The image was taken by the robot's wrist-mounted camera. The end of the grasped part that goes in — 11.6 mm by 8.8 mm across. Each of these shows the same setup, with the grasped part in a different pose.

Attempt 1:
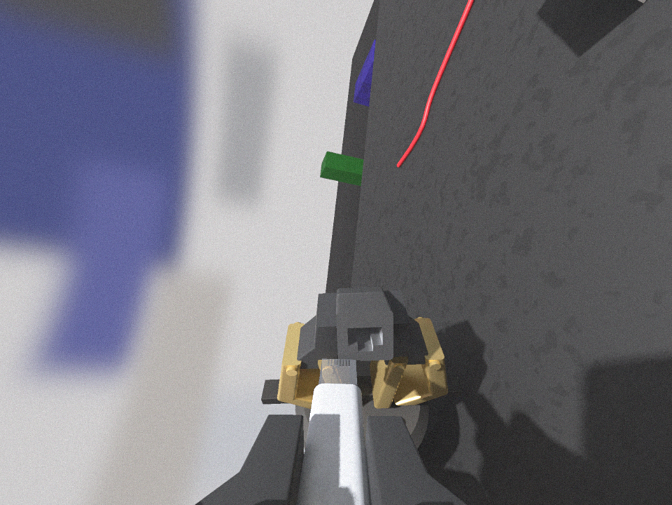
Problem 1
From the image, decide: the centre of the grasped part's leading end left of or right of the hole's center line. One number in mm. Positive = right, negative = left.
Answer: -10
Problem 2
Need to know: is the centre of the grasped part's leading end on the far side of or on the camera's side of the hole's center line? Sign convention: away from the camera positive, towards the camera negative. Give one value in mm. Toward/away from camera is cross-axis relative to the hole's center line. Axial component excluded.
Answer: 10
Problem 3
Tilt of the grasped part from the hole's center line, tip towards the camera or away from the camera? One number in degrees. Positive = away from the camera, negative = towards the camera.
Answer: 0
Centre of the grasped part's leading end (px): [338, 367]
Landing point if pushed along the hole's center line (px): [338, 365]
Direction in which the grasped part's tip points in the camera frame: [0.02, -0.23, 0.97]
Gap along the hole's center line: 1 mm

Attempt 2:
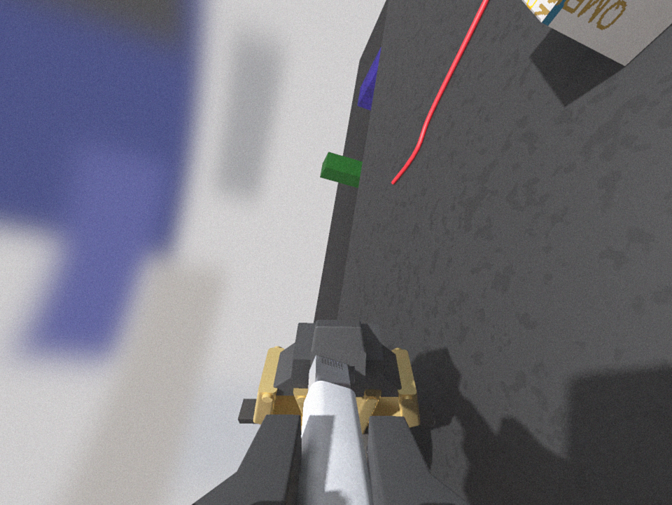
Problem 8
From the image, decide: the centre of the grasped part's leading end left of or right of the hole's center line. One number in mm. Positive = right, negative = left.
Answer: -3
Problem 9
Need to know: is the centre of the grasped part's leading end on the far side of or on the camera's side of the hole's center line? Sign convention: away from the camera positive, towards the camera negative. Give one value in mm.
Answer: -3
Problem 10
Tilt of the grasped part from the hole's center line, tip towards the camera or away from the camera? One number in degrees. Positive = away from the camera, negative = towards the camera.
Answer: 0
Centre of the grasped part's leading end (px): [328, 367]
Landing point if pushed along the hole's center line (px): [328, 366]
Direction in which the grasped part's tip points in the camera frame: [-0.07, -0.23, 0.97]
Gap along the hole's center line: 1 mm

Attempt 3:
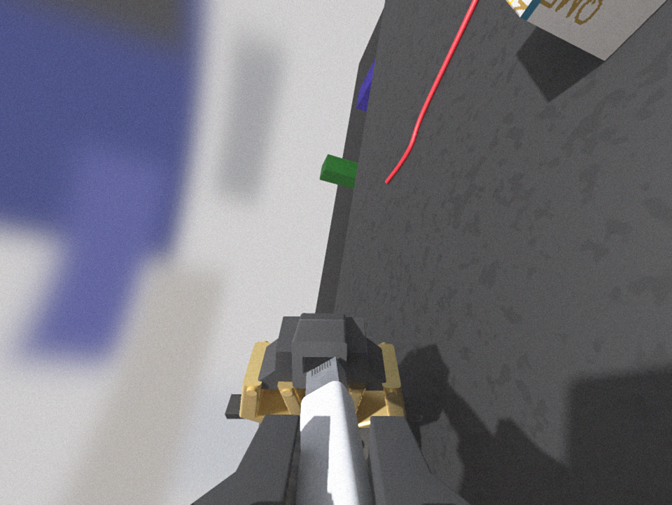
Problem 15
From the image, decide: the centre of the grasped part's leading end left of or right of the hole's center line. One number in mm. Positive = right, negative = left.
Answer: 3
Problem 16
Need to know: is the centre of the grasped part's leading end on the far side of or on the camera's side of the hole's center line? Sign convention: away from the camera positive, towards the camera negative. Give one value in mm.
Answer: 1
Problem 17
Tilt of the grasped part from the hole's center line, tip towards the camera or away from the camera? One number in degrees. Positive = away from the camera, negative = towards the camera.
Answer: 3
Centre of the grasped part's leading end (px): [325, 371]
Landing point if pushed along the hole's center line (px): [326, 368]
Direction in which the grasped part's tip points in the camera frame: [-0.09, -0.18, 0.98]
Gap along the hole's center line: 2 mm

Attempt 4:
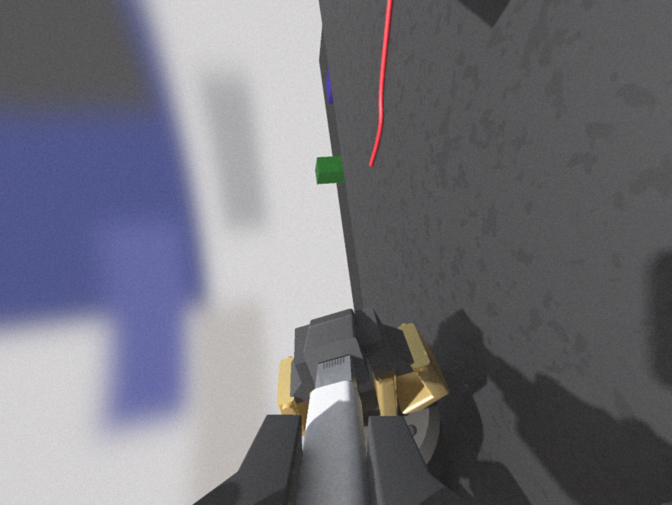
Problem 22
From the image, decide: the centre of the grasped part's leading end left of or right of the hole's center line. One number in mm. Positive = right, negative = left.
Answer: 0
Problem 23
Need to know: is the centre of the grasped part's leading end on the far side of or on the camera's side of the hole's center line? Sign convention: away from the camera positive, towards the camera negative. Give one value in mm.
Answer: 0
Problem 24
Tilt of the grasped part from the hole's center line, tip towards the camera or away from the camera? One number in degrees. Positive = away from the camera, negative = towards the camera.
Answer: 0
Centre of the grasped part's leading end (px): [336, 367]
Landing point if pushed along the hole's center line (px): [336, 367]
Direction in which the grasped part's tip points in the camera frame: [0.00, -0.23, 0.97]
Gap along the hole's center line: 0 mm

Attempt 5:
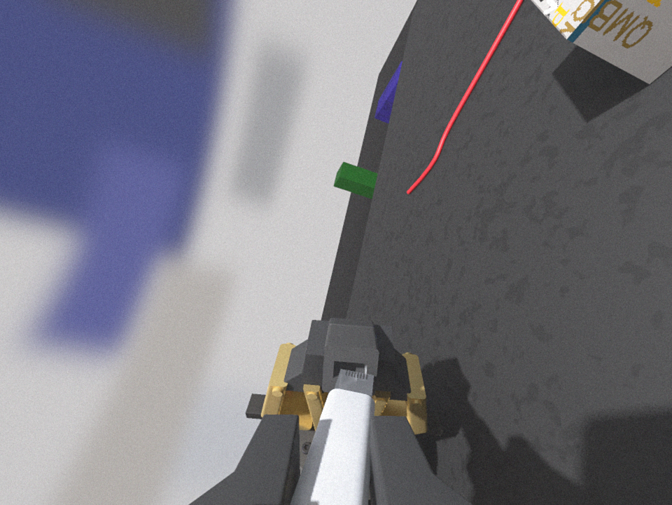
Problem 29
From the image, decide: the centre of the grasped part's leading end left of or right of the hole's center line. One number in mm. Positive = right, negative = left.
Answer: 2
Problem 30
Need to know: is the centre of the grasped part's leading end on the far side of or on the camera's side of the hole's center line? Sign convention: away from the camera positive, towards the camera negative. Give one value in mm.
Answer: 2
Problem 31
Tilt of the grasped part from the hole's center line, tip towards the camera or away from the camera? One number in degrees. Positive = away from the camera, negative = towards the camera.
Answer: 6
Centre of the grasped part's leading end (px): [356, 380]
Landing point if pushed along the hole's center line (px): [356, 375]
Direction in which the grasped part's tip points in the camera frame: [0.17, -0.09, 0.98]
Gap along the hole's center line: 3 mm

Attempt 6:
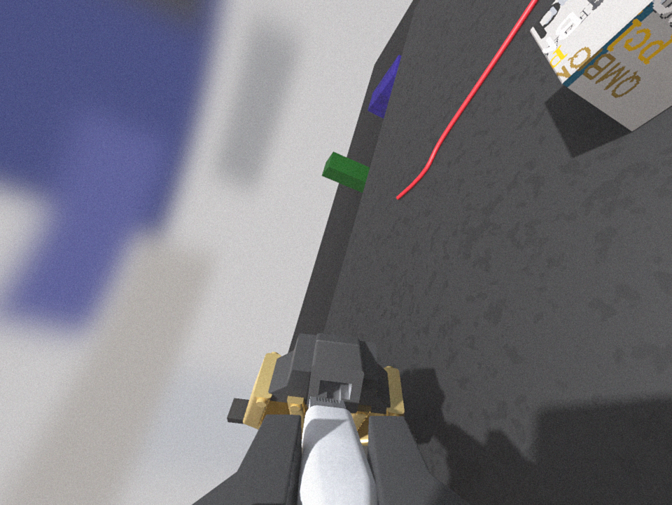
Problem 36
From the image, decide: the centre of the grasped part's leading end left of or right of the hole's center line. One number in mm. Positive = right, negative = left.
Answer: -3
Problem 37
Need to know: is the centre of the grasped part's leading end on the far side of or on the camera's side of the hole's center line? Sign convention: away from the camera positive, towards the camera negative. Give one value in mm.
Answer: 1
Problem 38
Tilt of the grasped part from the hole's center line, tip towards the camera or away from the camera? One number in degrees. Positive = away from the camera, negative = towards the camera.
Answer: 24
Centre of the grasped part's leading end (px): [325, 408]
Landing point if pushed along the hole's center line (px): [326, 392]
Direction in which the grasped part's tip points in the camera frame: [-0.09, 0.18, 0.98]
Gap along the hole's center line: 8 mm
